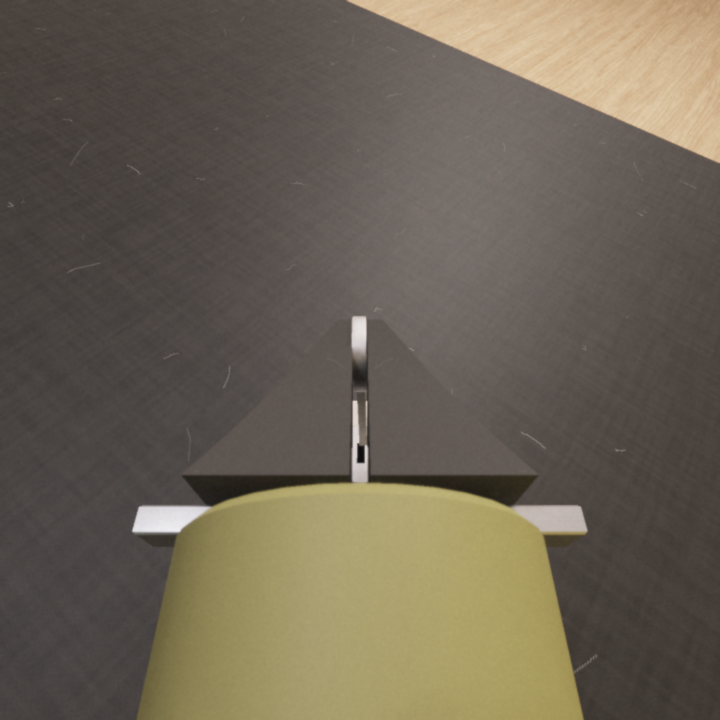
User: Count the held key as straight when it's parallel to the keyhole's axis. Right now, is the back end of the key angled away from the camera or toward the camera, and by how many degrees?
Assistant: Away from the camera, 9.3 degrees
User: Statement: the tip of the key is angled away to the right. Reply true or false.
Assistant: true
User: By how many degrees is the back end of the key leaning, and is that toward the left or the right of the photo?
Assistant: 1.6°, toward the left.
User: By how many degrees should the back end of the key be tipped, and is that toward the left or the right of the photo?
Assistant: 1.6°, toward the right.
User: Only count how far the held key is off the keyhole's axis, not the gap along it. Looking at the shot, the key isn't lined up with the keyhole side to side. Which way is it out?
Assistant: Right
